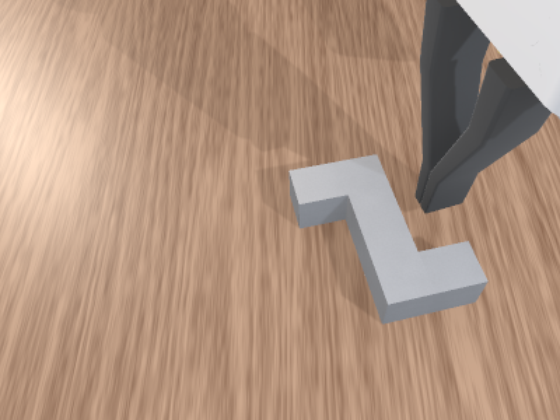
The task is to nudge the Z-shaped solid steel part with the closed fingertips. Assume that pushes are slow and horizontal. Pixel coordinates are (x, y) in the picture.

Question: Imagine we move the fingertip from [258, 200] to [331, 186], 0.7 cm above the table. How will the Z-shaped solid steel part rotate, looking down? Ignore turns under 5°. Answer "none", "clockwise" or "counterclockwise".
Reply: clockwise
